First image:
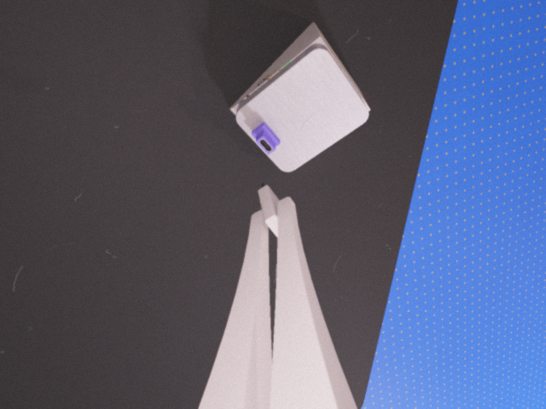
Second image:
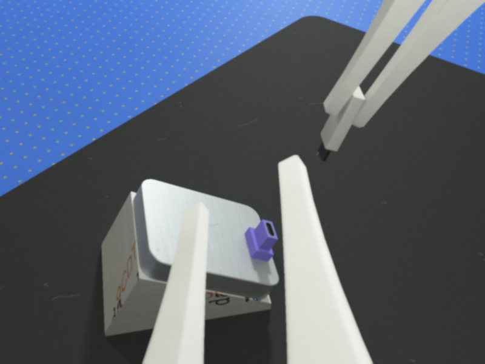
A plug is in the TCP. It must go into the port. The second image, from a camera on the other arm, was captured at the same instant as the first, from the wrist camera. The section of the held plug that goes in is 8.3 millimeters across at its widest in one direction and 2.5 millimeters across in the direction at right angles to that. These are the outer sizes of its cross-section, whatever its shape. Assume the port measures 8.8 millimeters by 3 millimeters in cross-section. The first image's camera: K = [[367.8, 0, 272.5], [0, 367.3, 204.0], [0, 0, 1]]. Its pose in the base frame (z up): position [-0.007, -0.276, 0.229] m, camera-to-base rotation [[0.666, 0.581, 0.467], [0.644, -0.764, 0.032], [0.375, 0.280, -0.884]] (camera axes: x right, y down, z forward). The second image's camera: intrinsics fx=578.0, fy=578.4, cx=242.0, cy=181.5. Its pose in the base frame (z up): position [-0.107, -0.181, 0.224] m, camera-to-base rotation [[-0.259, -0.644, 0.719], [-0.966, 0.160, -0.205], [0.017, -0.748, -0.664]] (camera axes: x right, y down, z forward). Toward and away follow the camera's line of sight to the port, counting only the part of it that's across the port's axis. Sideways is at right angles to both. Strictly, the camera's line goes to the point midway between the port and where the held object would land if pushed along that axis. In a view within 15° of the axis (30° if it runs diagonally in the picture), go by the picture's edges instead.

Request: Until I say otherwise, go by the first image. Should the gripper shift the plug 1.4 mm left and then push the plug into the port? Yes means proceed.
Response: No. Tilt the plug's tail end 7° left and 7° away from the camera, pivoting on its tip. Twist it 7° counterclockwise, as seen from its tail end. Then make that move, and push it straight in.
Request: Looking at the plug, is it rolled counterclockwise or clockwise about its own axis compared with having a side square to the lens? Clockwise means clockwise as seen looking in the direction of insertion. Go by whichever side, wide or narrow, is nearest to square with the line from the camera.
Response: Counterclockwise
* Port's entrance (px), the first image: [265, 145]
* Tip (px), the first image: [267, 189]
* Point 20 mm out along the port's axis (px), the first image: [265, 163]
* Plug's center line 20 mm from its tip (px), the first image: [272, 210]
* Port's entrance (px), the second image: [270, 229]
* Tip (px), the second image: [321, 155]
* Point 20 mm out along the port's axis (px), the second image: [292, 199]
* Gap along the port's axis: 45.2 mm
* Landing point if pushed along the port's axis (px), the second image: [267, 227]
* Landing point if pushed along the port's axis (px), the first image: [268, 145]
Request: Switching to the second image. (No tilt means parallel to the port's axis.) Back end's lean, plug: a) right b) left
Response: b
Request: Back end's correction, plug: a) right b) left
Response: a
